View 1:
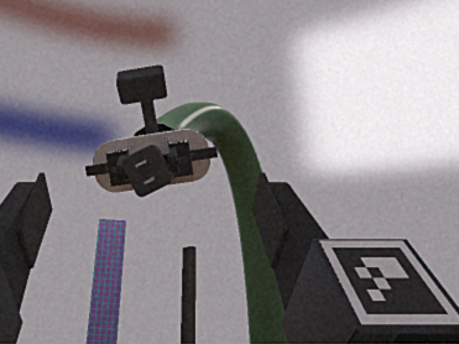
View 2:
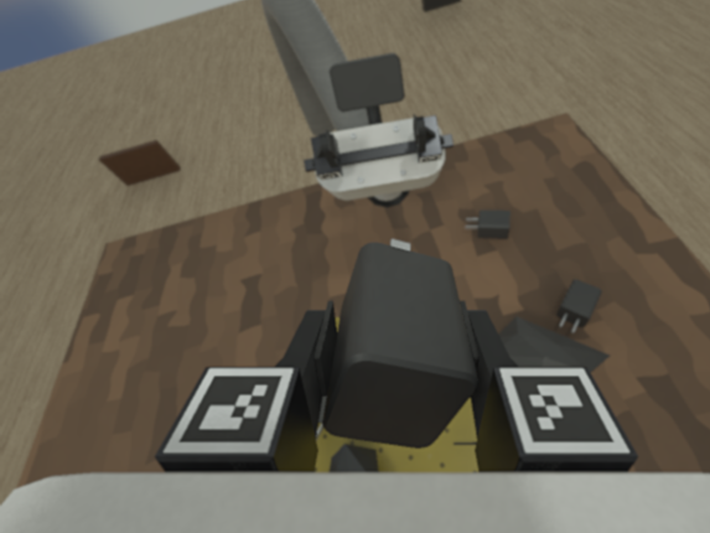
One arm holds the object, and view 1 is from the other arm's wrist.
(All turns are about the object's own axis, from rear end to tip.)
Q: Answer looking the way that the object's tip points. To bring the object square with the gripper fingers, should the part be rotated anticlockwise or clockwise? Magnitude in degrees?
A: 18 deg anticlockwise
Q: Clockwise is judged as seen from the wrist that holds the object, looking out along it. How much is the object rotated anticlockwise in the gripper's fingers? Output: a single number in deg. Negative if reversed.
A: -18
